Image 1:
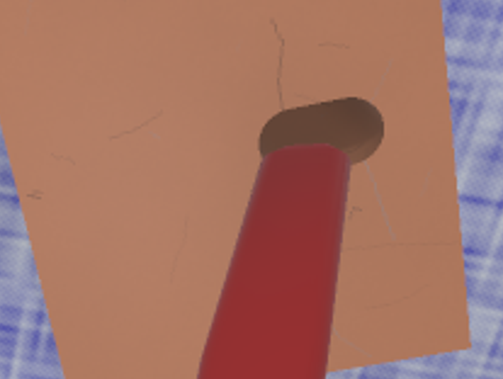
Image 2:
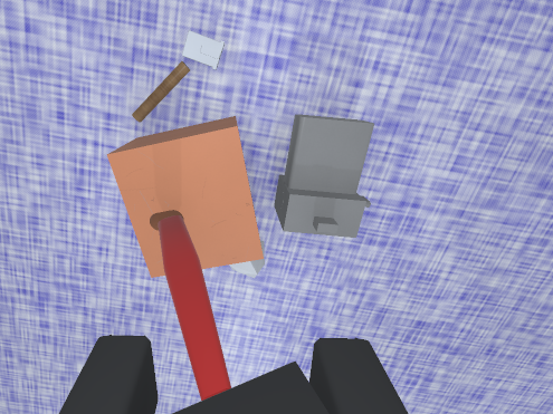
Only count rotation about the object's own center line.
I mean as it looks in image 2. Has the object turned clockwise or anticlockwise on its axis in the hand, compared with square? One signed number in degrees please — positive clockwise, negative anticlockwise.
-12
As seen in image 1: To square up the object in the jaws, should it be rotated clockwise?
yes
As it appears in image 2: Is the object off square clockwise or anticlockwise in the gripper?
anticlockwise
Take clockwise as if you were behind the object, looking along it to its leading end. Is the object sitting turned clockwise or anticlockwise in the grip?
anticlockwise
